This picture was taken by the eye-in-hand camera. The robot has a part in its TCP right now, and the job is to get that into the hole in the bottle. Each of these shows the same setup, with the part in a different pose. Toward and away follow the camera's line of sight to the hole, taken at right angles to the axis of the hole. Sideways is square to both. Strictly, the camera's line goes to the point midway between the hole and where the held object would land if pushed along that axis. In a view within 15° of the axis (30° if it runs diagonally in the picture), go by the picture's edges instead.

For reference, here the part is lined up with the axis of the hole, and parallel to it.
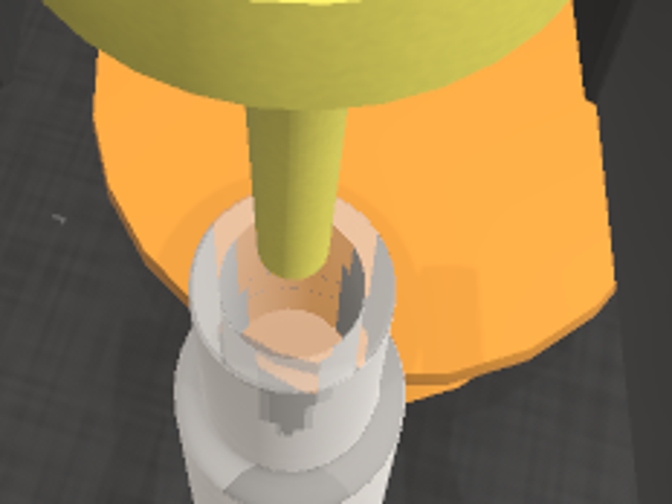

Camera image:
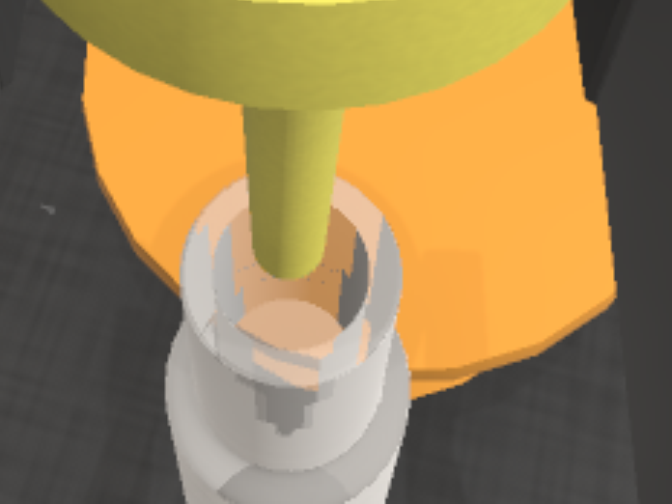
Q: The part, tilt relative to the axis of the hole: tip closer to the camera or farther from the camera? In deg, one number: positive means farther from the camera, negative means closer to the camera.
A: 0
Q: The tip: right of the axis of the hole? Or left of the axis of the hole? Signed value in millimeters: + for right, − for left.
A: -0.3
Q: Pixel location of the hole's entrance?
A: (291, 269)
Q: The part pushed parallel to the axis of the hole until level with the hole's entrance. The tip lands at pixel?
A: (288, 244)

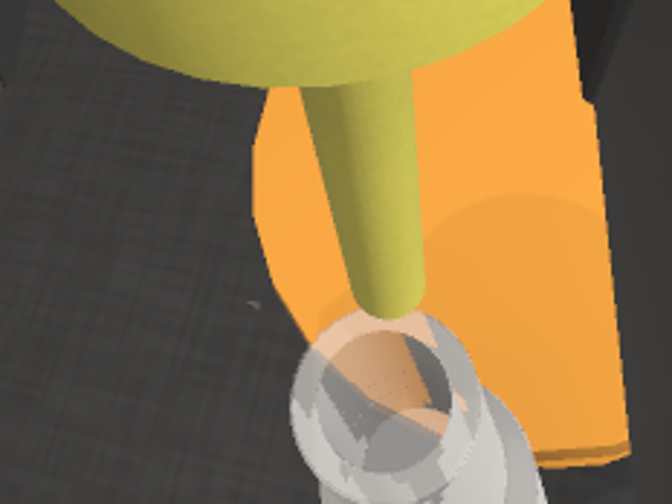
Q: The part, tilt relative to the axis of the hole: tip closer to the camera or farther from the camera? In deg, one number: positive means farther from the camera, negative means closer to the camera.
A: -1
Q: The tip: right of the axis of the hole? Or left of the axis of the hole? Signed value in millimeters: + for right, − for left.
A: +5.4
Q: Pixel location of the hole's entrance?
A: (383, 399)
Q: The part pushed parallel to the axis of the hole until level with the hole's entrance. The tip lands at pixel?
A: (431, 383)

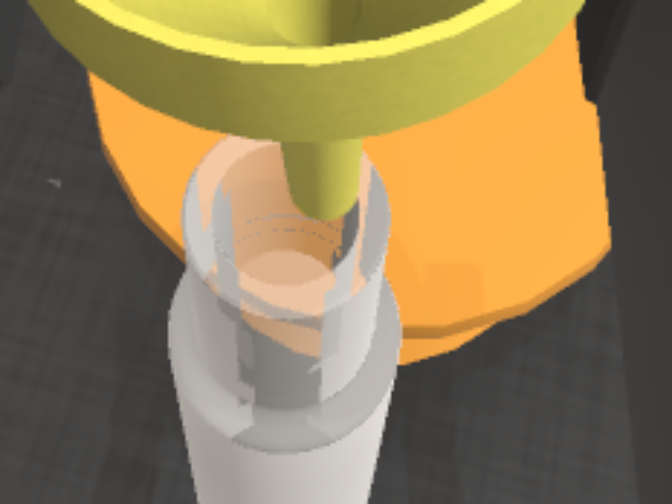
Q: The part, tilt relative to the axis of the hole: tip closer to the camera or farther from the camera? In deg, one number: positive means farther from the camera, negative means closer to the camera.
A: +6
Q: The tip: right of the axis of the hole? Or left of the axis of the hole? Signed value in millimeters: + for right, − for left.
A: +3.6
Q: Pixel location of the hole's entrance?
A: (285, 211)
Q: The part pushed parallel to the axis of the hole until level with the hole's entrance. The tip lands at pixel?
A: (322, 202)

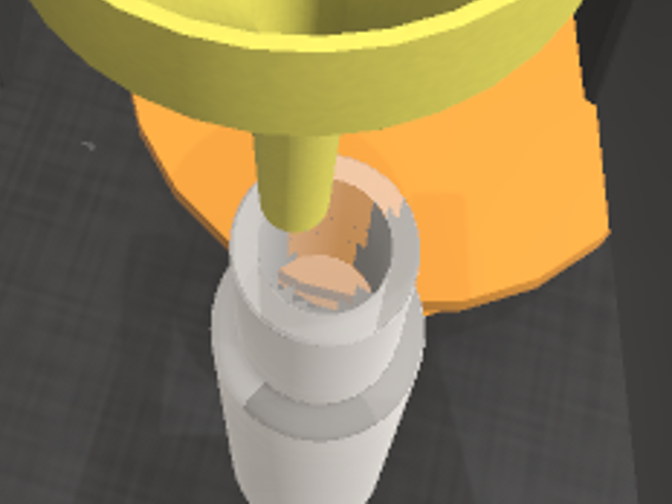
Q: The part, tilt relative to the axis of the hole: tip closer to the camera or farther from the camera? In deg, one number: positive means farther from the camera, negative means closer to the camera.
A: 0
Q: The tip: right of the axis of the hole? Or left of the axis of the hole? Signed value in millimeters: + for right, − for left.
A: -3.4
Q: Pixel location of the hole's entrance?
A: (324, 244)
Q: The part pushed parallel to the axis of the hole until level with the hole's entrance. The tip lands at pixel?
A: (293, 254)

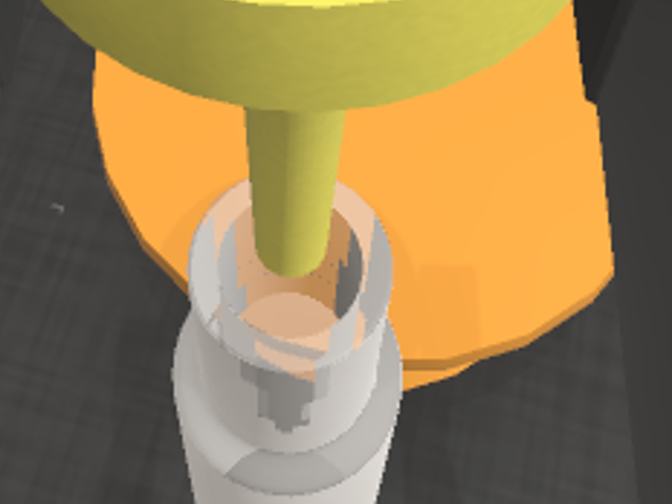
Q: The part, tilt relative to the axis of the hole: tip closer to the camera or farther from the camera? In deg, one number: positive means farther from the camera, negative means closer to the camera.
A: 0
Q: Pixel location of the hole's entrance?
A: (290, 264)
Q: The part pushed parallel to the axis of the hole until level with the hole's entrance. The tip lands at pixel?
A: (290, 279)

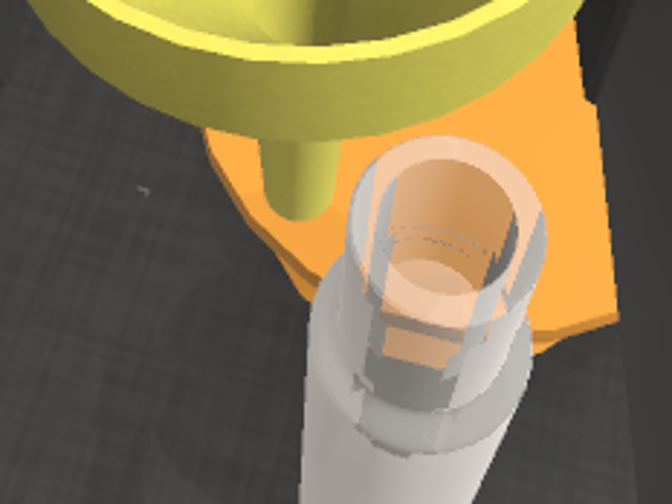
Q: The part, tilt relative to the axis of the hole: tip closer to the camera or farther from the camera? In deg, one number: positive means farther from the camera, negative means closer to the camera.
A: +6
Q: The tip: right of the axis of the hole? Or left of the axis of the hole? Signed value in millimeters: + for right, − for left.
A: -15.3
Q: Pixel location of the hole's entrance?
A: (447, 224)
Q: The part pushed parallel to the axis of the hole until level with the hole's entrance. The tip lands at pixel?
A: (297, 233)

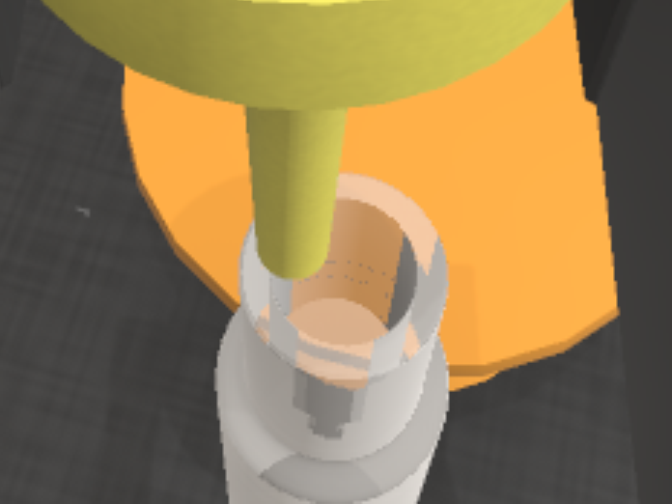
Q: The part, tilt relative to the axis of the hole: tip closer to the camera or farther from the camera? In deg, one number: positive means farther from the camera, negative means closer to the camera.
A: 0
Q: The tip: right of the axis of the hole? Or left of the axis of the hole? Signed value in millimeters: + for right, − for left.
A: -5.1
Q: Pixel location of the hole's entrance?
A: (343, 269)
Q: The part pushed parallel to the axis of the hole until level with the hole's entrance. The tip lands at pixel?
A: (291, 275)
